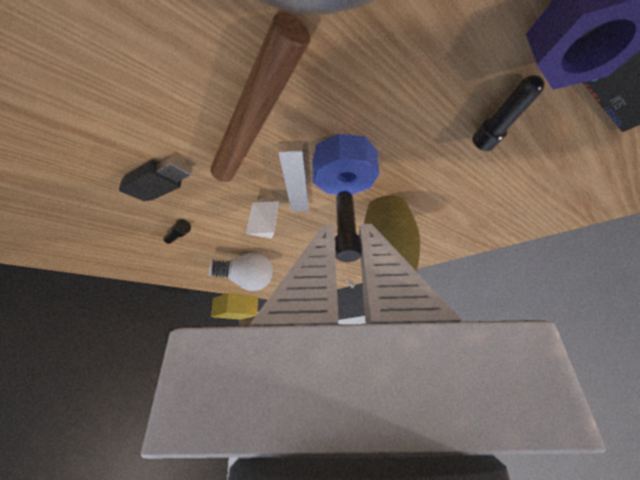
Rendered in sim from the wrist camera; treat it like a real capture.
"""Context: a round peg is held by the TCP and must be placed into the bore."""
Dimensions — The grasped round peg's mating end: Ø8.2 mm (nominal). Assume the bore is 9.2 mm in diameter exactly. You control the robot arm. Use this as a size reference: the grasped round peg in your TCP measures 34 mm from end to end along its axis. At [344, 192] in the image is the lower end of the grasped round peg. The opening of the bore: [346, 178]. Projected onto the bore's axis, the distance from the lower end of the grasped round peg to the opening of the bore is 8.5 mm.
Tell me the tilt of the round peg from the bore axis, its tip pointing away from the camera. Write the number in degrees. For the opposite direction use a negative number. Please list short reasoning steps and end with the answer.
Tip at [344, 192]
30 mm back along its center line: [347, 248]
If it were straight, that would be at [347, 254]
The difference has a component of 4.3 px towards the camera
At about 0.79 px/mm, that's 4.3 / 0.79 = 5.4 mm
Its tail end leans asin(5.4 / 30) = 10° that way, so its tip points away from the camera
So: 10
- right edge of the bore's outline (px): [356, 177]
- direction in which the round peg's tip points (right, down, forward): [-0.01, -0.85, 0.53]
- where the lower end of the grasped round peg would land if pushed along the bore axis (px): [343, 176]
